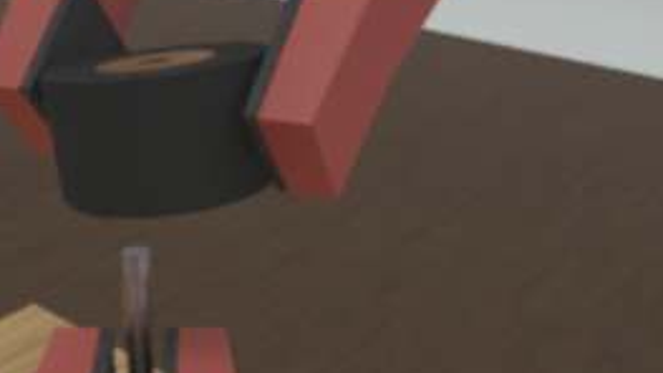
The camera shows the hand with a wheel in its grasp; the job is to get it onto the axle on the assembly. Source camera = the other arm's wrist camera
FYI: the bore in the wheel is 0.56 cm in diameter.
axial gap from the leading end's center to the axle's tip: 1.07 cm
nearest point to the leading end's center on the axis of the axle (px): [133, 194]
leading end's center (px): [171, 186]
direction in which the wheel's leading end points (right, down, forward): [0.12, 0.89, 0.44]
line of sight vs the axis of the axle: 68°
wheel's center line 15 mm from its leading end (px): [160, 101]
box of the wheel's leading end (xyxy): [63, 158, 280, 219]
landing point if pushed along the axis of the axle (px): [172, 241]
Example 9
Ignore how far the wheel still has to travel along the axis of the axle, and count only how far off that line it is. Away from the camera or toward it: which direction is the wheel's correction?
Toward the camera.
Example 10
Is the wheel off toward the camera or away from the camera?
away from the camera
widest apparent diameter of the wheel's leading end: 218 px
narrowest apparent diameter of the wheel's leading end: 54 px
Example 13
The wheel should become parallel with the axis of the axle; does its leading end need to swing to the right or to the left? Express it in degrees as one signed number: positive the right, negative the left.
-7
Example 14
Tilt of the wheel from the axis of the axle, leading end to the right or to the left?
right
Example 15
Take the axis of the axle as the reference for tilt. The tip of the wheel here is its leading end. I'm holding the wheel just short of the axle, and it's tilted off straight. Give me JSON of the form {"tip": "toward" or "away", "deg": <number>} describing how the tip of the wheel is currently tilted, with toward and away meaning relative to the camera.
{"tip": "toward", "deg": 4}
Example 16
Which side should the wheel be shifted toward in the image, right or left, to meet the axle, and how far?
Left, 6.8 mm
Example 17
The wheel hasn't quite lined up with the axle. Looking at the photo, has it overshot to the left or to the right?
It has overshot to the right.
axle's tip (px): [136, 251]
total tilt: 7°
